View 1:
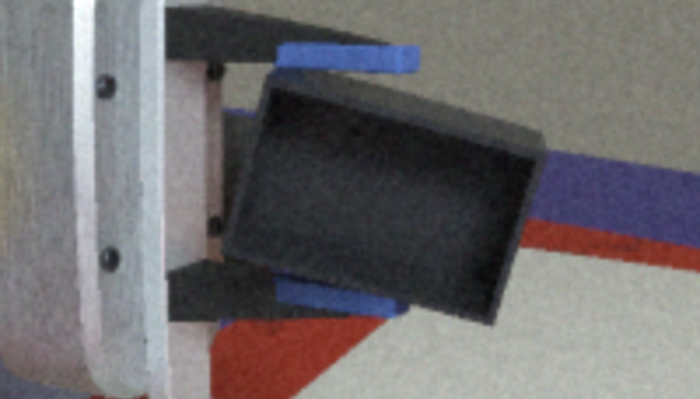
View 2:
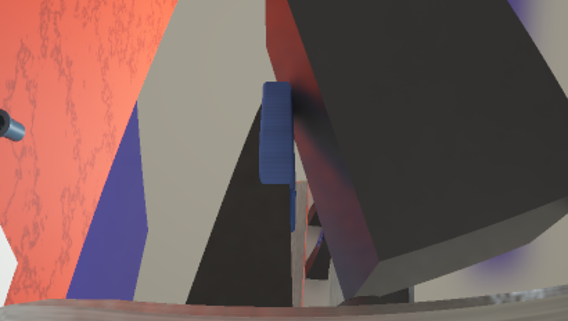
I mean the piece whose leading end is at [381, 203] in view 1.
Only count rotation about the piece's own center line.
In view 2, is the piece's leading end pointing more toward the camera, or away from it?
away
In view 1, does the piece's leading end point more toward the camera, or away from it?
toward
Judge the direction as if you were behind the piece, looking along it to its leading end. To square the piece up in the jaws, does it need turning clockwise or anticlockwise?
clockwise
